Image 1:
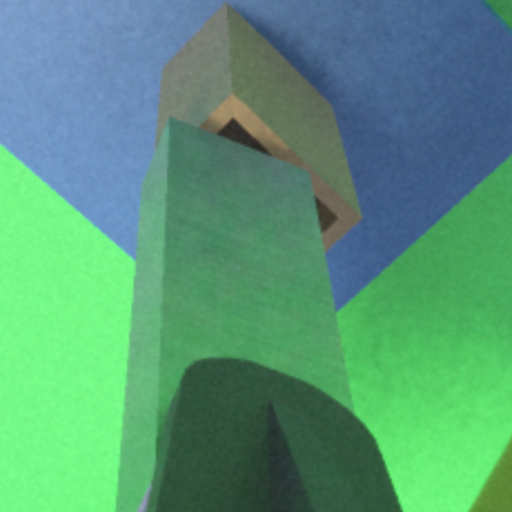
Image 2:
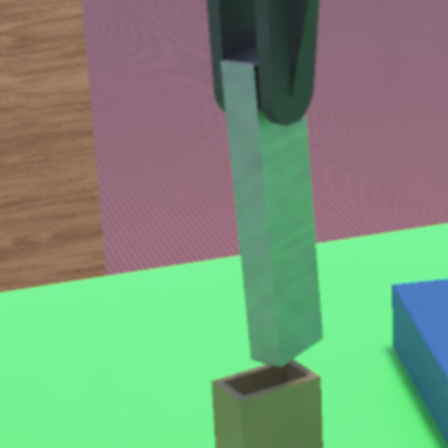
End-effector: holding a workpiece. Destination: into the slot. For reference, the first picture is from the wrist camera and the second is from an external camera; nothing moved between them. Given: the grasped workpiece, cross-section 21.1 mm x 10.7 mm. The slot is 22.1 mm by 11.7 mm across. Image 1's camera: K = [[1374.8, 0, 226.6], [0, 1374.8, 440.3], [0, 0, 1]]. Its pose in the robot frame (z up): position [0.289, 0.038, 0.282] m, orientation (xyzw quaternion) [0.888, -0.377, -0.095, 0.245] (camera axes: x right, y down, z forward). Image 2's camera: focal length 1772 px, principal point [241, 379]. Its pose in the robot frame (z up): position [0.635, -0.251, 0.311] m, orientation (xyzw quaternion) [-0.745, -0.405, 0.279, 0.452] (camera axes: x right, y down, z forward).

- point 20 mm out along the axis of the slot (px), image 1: [263, 249]
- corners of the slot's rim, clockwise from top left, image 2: [222, 381], [287, 361], [309, 375], [243, 396]
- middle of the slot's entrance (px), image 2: [265, 378]

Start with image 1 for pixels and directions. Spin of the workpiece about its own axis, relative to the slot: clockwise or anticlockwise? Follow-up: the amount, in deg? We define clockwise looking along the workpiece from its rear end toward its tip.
21° anticlockwise
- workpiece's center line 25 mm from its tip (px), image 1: [229, 253]
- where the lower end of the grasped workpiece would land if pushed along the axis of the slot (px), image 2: [288, 372]
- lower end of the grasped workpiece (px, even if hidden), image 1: [225, 176]

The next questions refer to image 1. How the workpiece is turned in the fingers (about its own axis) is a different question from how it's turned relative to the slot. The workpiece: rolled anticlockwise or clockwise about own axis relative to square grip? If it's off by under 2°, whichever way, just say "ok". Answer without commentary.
ok
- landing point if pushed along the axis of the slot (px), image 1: [224, 160]
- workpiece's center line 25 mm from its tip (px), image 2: [280, 269]
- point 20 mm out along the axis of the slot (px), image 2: [262, 314]
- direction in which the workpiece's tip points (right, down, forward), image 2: [0.09, 0.90, 0.43]
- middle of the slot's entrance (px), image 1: [258, 196]

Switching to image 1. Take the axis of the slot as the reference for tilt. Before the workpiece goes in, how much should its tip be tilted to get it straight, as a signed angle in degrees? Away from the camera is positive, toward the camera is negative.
+2°

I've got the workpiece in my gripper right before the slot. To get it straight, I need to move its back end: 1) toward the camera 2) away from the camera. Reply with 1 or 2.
1
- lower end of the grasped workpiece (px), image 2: [287, 350]

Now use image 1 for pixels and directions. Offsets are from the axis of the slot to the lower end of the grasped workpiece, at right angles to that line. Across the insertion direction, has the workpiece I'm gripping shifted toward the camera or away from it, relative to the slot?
It has shifted toward the camera.

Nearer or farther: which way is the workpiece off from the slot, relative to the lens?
Nearer

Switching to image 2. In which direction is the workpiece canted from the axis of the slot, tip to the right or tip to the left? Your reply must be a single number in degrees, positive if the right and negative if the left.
2
